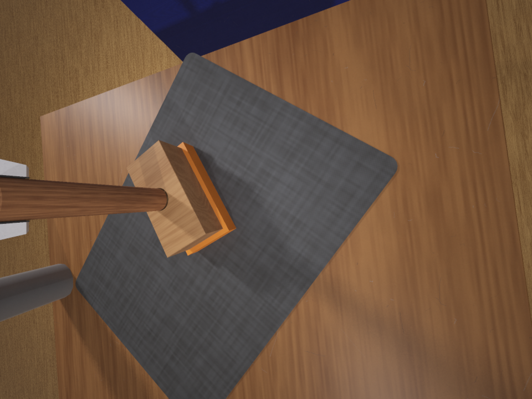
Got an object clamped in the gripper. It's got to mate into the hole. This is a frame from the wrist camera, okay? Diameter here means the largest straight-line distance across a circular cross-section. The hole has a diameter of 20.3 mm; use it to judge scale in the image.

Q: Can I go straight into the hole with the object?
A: Not yet. Swing the object's tail end 2.3 degrees away from the camera, pivoting on its tip. Then guide it straight in.
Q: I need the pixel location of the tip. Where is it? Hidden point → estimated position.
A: (158, 199)
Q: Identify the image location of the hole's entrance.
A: (159, 199)
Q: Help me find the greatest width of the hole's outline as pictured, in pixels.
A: 23
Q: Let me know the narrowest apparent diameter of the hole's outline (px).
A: 18
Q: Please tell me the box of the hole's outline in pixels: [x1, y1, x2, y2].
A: [150, 188, 168, 210]
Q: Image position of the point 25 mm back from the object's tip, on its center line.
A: (132, 199)
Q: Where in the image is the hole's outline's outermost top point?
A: (159, 187)
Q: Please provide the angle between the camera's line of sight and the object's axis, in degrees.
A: 43.8
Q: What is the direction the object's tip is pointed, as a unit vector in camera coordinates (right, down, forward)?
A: [0.25, 0.00, 0.97]
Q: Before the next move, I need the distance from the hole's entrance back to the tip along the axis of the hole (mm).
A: 0
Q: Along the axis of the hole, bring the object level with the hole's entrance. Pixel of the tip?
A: (159, 199)
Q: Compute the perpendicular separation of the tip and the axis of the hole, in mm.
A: 0
